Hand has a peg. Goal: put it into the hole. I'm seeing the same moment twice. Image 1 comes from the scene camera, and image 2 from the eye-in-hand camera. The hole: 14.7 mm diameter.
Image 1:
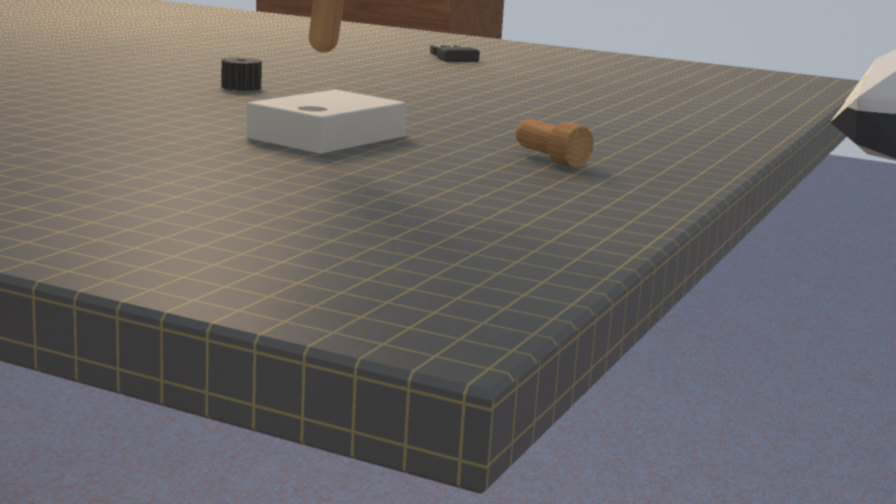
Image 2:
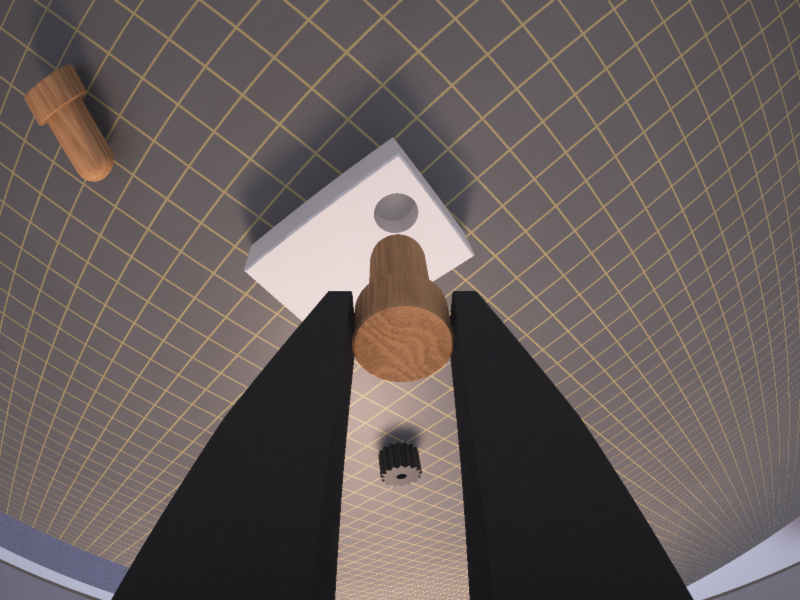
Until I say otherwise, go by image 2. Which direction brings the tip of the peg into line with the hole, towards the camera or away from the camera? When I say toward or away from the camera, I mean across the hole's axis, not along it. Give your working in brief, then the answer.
Image 2: tip at (397, 249), hole at (396, 213)
Image 1: tip at (321, 52), hole at (312, 108)
Let g be the gap along the axis, d the offset away from image 2's camera, and s the offset to the right in image 2
s ≈ -2.2 mm
In image 2 it looks 9.5 mm out along the axis: 0.46 g + 0.89 d + 0.01 s = 9.5
In image 1 it looks 27.0 mm out along the axis: 0.98 g + 0.16 d - 0.08 s = 27.0
Solving: g = 28.0 mm, d = -3.8 mm
Answer: Away
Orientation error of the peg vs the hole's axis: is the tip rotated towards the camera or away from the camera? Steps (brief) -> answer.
If it were straight, the peg would be seen about 32° from end-on
It's seen about 27° from end-on
Its back end leans 32 - 27 = 5° towards the camera, so its tip points away from the camera
Answer: Away
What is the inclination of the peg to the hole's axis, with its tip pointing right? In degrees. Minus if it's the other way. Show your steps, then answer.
Tip at (397, 249)
30 mm back along its center line: (401, 313)
If it were straight, that would be at (412, 321)
The difference has a component of 9.0 px left
At about 4.66 px/mm, that's 9.0 / 4.66 = 1.9 mm
Its back end leans asin(1.9 / 30) = 4° that way, so its tip points right
Answer: 4
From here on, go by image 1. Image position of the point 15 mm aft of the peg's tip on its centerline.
(325, 20)
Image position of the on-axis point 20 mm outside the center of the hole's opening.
(313, 67)
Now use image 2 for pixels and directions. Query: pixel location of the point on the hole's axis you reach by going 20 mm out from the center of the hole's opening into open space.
(403, 244)
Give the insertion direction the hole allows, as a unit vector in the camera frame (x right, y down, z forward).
[-0.12, -0.62, 0.78]
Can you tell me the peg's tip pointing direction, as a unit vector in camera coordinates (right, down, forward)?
[-0.04, -0.56, 0.83]
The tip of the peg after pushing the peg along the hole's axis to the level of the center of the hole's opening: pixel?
(387, 205)
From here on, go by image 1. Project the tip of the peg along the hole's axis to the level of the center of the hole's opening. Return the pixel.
(319, 109)
